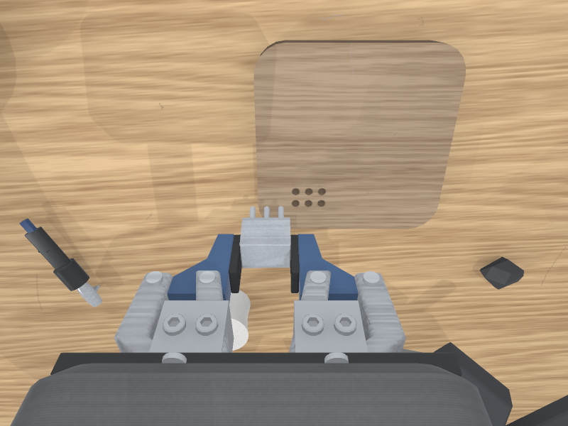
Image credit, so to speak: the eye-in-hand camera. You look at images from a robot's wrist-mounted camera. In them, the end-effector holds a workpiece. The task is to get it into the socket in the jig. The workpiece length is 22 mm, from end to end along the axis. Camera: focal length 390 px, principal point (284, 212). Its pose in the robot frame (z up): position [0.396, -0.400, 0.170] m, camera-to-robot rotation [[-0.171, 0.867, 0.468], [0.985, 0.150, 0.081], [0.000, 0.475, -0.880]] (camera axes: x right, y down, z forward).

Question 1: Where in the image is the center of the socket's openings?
(308, 197)
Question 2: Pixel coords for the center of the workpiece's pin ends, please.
(267, 213)
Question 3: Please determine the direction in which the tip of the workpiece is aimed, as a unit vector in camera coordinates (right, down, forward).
[-0.01, -0.65, 0.76]
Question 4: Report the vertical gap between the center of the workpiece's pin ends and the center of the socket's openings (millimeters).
10.8 mm
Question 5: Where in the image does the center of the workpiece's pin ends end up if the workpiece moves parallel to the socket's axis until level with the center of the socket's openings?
(268, 200)
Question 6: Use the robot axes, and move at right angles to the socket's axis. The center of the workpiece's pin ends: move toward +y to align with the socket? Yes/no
Yes
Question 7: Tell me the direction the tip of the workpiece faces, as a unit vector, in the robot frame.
[-0.21, -0.05, -0.98]
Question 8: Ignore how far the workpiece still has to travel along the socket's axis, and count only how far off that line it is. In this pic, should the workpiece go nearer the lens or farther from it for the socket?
Nearer
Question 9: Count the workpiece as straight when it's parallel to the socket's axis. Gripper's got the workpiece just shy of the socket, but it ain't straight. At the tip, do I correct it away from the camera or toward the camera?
Away
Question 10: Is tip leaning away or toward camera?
toward
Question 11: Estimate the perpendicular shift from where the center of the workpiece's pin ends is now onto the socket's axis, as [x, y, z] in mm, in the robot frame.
[-3.8, 15.4, 0.0]
